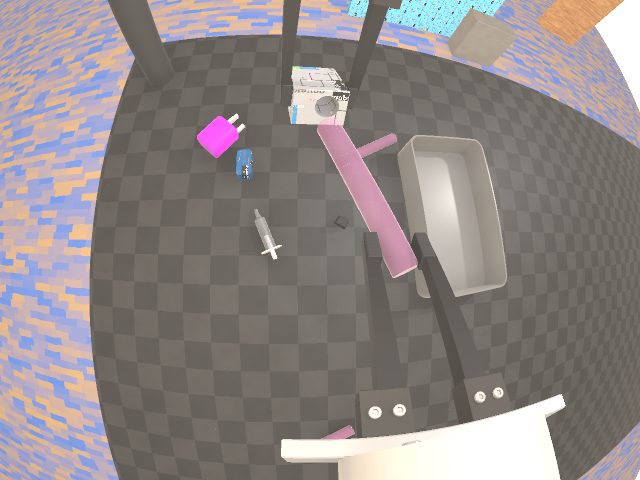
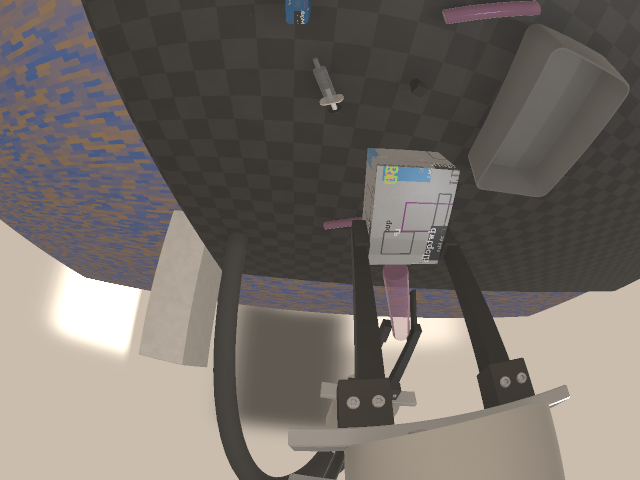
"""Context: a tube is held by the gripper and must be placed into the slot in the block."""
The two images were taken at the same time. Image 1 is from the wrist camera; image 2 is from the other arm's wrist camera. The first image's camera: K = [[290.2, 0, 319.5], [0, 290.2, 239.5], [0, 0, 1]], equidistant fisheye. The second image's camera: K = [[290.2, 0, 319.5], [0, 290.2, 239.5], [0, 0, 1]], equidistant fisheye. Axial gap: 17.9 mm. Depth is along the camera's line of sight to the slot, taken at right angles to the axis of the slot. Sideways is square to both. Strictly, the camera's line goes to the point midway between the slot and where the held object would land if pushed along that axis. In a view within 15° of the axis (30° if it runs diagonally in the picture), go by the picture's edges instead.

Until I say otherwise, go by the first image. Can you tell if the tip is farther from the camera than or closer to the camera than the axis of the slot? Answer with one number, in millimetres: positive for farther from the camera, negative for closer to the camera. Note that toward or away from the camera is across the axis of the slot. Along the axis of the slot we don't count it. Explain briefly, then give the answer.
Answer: The first image: tip at (327, 125), slot at (327, 106)
The second image: tip at (395, 270), slot at (406, 250)
Let g be the gap along the axis, d the offset away from the first image's camera, and s the offset to the right in the first image
s ≈ -4.4 mm
In the first image it looks 11.3 mm out along the axis: 0.47 g + 0.88 d + 0.02 s = 11.3
In the second image it looks 12.7 mm out along the axis: 0.83 g - 0.56 d + 0.06 s = 12.7
Solving: g = 17.9 mm, d = 3.4 mm
So: 3.4
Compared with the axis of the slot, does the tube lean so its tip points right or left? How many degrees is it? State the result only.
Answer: Left, 7°
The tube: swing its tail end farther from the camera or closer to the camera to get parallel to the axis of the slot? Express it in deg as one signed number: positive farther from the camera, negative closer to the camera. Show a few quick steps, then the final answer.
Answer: Tip at (327, 125)
50 mm back along its center line: (362, 187)
If it were straight, that would be at (345, 173)
The difference has a component of 23.6 px farther from the camera
At about 1.34 px/mm, that's 23.6 / 1.34 = 17.6 mm
Its tail end leans asin(17.6 / 50) = 21° that way, so its tip points closer to the camera
So: -21
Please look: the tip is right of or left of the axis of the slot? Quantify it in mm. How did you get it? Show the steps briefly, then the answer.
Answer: Tip at (327, 125), slot at (327, 106)
Gap along the axis ≈ 17.9 mm
Pushed straight in, it lands at (322, 113)
Its miss has a component of 6.4 px left
Scale that way ≈ 1.45 px/mm
Offset = 6.4 / 1.45 = 4.4 mm
So: Left, 4.4 mm
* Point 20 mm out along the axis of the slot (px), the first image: (333, 120)
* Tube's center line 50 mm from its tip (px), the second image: (399, 307)
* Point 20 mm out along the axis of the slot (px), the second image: (400, 278)
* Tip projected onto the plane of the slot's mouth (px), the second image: (400, 245)
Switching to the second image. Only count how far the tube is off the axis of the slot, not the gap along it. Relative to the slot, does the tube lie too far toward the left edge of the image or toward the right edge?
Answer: It lies too far toward the left edge.
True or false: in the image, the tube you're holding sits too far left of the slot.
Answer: True
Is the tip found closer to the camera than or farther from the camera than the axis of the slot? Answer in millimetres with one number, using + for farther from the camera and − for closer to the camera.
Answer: 3.9
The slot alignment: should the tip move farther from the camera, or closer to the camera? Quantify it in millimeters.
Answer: Closer, 3.9 mm
